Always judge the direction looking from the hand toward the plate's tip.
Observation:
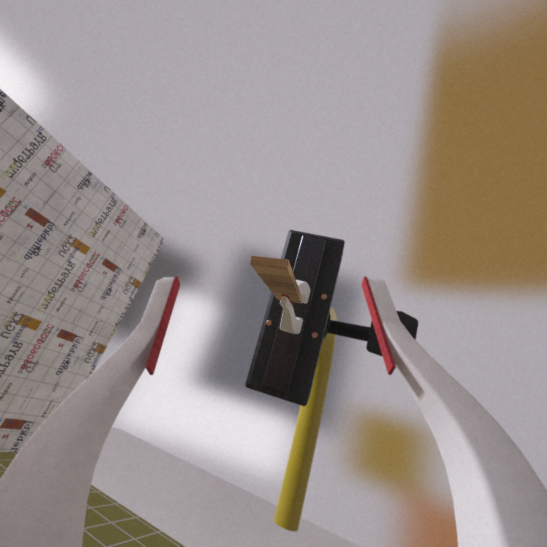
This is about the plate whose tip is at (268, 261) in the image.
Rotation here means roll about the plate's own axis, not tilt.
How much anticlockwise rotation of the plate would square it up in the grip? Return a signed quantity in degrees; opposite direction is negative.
6

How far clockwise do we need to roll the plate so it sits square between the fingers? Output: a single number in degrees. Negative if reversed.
-6

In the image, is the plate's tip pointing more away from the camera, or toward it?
toward
